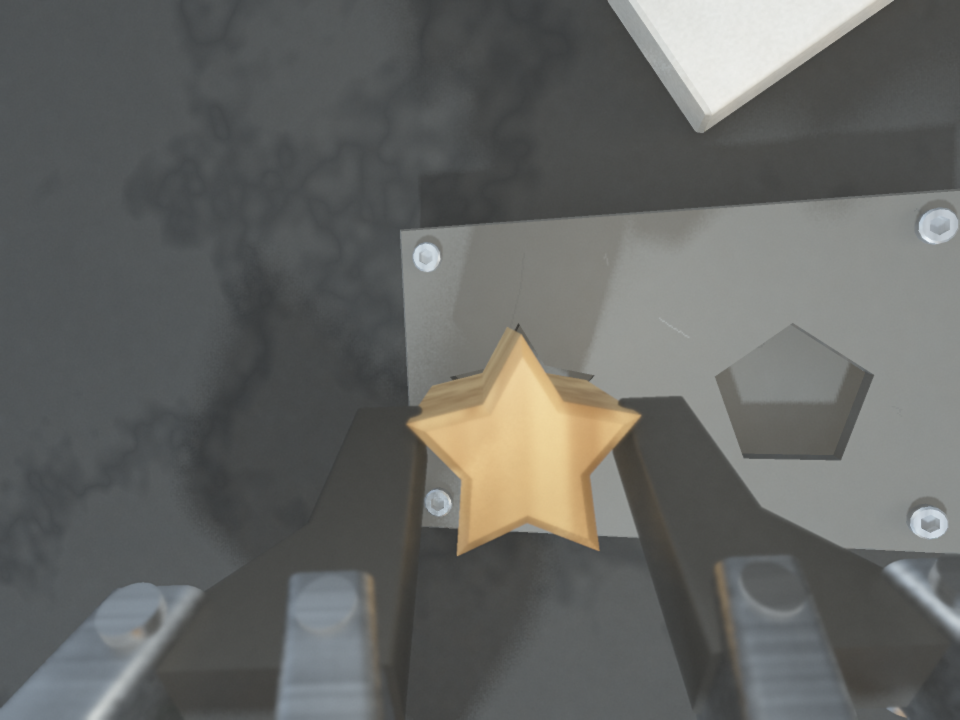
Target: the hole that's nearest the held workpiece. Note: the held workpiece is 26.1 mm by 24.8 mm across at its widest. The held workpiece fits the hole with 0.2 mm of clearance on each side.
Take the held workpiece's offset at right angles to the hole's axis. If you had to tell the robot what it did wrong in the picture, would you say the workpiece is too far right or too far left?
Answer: I'd say it's too far left.
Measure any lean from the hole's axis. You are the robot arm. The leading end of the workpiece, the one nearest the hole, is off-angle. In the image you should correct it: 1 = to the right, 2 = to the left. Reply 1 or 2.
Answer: 1
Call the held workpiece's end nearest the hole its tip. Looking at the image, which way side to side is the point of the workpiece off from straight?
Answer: Left
